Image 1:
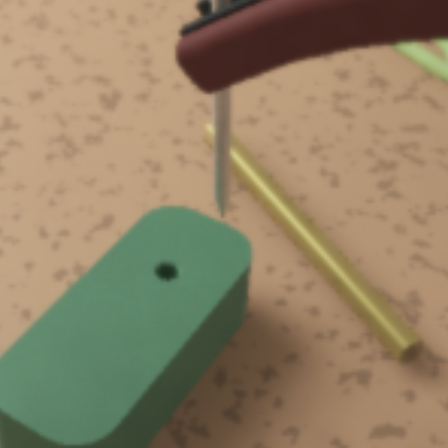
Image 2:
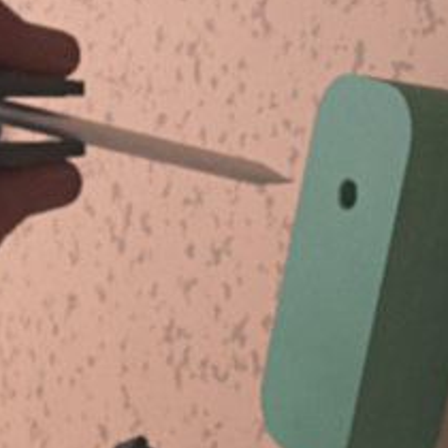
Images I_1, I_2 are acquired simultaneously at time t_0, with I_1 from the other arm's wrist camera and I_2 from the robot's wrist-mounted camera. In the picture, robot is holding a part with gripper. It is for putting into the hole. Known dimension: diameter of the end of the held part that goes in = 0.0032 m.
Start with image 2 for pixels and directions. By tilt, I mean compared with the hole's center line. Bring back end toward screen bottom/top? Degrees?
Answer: Toward screen bottom, 8°
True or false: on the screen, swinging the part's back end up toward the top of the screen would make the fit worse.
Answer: True
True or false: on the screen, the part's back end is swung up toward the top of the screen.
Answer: True
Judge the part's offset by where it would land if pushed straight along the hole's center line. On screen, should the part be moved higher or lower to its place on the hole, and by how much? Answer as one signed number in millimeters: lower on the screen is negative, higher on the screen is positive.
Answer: -1 mm
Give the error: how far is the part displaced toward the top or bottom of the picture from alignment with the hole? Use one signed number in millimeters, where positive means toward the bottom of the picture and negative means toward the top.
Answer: -1 mm
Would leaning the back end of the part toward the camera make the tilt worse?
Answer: No
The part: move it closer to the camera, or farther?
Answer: Farther
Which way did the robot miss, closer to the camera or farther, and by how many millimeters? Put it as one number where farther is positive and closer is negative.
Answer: -10 mm
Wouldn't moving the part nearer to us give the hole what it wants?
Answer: No
